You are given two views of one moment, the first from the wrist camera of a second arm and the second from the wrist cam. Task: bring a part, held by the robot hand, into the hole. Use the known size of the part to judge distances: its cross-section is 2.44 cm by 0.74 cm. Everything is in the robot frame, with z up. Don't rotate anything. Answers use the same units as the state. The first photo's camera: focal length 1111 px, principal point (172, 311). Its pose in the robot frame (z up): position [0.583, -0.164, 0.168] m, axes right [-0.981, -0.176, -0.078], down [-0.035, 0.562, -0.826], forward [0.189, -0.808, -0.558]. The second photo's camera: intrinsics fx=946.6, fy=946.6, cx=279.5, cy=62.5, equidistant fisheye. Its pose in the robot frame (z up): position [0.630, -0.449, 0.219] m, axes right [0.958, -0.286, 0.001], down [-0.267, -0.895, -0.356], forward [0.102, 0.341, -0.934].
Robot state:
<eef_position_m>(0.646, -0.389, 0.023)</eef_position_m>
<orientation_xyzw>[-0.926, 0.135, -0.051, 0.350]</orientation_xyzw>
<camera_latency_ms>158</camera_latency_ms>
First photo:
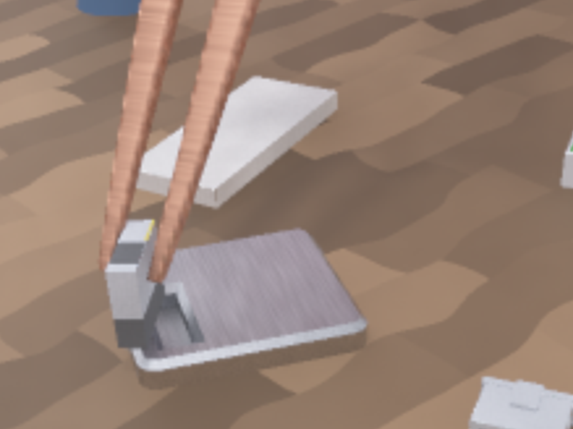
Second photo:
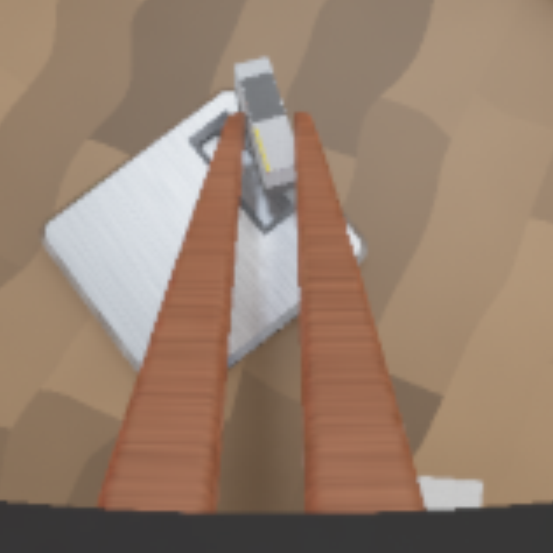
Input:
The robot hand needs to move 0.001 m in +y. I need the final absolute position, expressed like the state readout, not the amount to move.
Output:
(0.646, -0.388, 0.023)
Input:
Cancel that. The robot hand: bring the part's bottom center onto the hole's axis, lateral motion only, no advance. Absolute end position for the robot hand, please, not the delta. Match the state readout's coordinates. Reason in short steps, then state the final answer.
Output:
Now at (0.646, -0.389, 0.023)
Move by (-0.006, -0.005, 0.000)
x: 0.646 - 0.006 = 0.640
y: -0.389 - 0.005 = -0.394
z: 0.023 + 0.000 = 0.023
Answer: (0.640, -0.394, 0.023)
